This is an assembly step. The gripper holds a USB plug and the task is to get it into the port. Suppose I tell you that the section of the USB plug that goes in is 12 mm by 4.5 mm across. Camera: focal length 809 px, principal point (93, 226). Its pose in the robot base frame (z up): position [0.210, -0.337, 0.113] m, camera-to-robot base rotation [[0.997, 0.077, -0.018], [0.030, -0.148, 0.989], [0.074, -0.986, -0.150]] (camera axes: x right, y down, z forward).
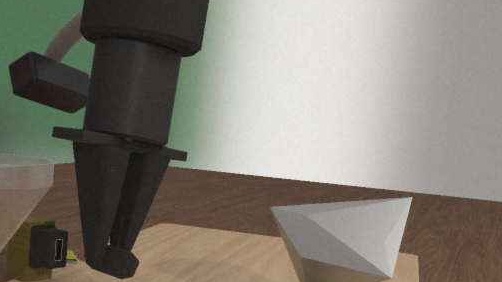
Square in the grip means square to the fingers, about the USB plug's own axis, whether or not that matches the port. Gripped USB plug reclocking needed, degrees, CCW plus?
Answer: +22.4°
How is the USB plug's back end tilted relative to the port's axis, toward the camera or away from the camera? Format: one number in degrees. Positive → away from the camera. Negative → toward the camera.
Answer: 3.8
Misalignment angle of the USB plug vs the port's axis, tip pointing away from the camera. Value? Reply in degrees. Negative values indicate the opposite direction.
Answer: -3.8
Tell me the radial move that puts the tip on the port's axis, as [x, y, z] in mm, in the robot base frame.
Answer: [-2.5, -2.9, -2.2]
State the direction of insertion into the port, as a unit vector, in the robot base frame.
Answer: [-0.76, 0.65, 0.00]
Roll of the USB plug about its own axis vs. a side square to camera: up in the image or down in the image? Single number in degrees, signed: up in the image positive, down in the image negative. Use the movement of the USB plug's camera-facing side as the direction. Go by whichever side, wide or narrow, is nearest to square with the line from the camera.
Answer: 11.7
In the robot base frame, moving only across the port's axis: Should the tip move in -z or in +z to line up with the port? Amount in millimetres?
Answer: 2.2 mm -z
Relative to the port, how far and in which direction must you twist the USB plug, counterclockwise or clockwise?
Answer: Twist it 29.0° counterclockwise.
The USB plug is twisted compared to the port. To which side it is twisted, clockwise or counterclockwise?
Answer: Clockwise
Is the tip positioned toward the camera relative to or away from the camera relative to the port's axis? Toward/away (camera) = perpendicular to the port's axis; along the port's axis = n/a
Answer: Away
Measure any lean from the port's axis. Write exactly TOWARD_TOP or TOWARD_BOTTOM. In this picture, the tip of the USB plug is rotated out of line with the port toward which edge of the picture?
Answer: TOWARD_TOP
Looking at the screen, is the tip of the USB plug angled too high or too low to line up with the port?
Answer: Too high
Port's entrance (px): (58, 250)
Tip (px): (81, 250)
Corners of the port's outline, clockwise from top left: (56, 240), (62, 239), (60, 259), (54, 260)
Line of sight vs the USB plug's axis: 52.5°
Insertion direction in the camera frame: [-0.74, -0.15, 0.65]
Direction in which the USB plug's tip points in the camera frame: [-0.76, -0.24, 0.61]
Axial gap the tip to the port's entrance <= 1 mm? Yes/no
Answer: No
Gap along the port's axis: 15.8 mm
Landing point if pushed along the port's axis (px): (63, 246)
